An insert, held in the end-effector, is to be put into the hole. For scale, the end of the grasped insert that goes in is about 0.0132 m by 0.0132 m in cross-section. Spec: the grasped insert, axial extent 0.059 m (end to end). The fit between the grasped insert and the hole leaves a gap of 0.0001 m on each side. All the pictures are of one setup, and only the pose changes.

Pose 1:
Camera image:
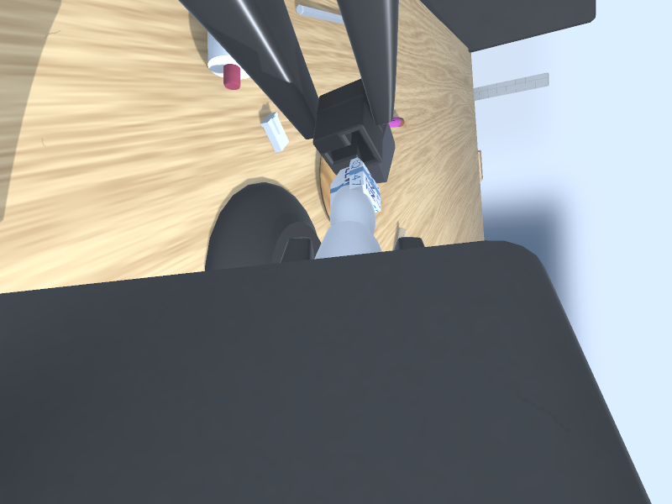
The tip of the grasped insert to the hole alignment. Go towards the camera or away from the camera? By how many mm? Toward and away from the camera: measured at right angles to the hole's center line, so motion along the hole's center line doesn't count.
1 mm towards
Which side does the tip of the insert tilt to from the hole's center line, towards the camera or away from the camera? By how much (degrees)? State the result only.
2° away
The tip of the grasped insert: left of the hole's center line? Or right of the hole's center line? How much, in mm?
2 mm right
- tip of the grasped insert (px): [352, 168]
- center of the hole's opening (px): [348, 152]

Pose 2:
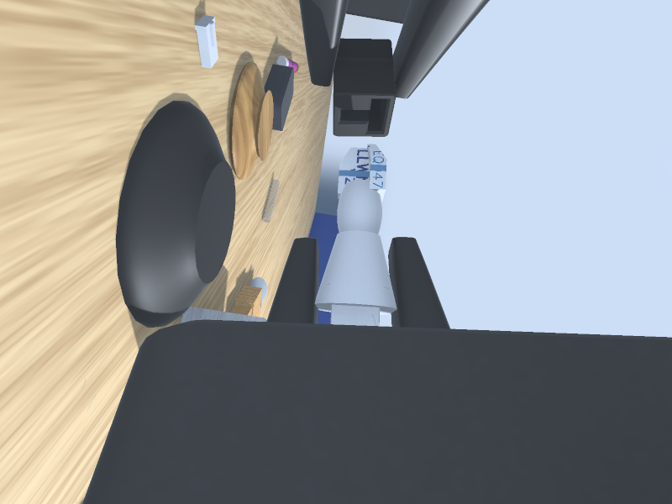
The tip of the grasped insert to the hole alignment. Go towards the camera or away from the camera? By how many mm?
3 mm towards
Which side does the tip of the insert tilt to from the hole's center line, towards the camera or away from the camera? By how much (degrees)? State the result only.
10° towards
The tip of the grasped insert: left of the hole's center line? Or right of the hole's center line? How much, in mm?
0 mm
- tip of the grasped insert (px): [362, 149]
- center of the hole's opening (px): [362, 117]

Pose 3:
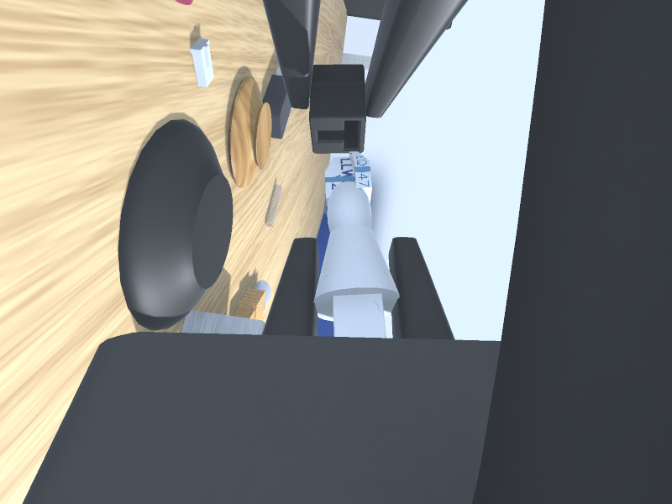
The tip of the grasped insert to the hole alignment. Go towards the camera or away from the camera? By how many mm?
2 mm away
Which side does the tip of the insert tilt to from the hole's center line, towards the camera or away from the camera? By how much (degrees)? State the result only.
0°
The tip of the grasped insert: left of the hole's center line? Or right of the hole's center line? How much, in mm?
2 mm right
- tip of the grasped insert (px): [345, 159]
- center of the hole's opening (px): [337, 136]

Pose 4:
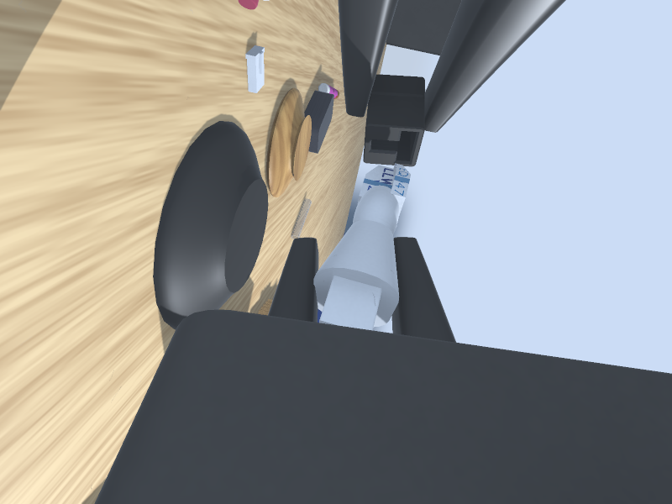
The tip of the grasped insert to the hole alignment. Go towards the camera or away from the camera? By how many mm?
4 mm towards
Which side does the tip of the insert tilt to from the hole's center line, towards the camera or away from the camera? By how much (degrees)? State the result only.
6° away
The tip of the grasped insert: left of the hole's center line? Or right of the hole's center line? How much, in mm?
0 mm
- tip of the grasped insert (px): [389, 170]
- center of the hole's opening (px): [391, 147]

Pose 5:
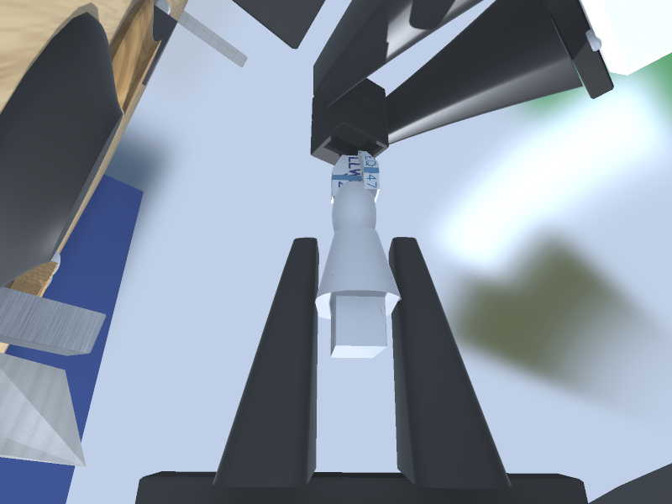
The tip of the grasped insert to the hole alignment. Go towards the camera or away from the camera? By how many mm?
3 mm towards
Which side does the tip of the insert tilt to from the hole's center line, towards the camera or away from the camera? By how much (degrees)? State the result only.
1° towards
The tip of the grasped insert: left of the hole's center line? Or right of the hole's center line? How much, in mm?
1 mm right
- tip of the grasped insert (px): [353, 157]
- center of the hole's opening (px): [349, 151]

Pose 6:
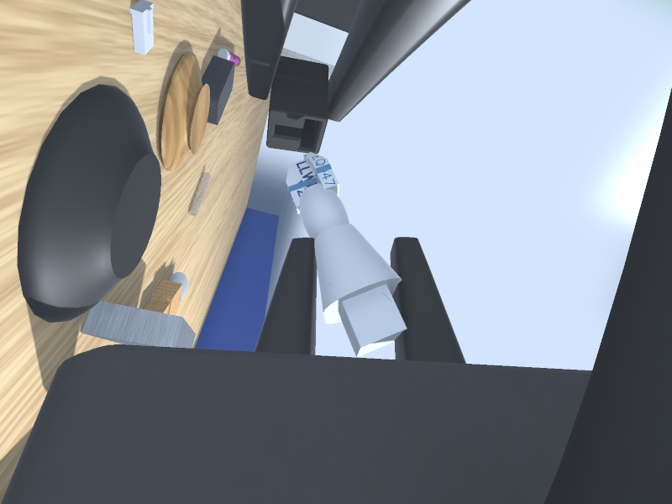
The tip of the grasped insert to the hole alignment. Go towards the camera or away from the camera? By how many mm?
0 mm
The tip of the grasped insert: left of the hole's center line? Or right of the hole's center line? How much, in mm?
2 mm right
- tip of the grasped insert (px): [300, 162]
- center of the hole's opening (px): [295, 134]

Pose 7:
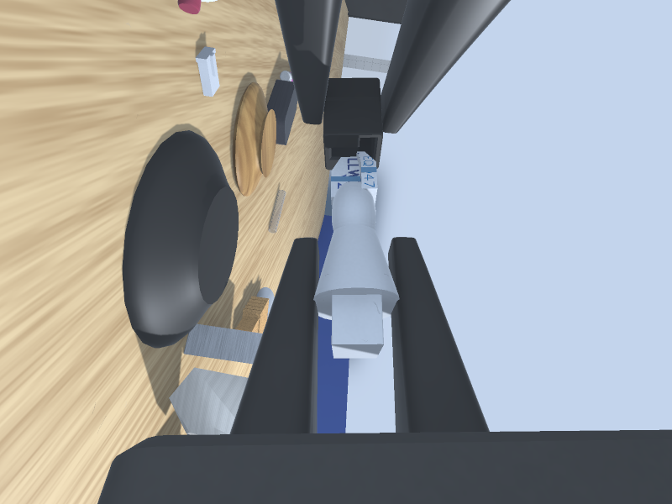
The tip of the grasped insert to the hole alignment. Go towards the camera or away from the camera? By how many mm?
0 mm
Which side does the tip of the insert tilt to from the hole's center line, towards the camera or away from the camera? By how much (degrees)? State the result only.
0°
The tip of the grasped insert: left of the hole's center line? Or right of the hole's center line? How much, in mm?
0 mm
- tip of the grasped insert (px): [352, 159]
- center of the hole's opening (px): [352, 153]

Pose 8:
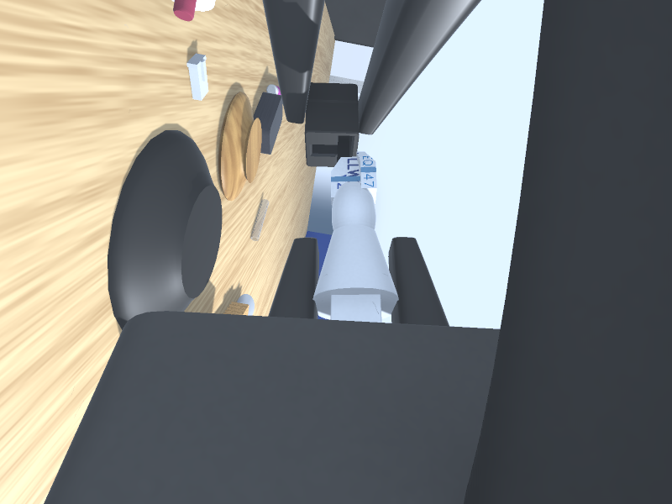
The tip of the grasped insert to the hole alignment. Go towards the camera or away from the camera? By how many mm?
8 mm away
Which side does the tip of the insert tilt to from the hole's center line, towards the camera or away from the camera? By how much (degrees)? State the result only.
3° towards
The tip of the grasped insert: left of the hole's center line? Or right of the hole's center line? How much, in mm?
7 mm right
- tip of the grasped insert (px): [352, 159]
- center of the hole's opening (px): [331, 151]
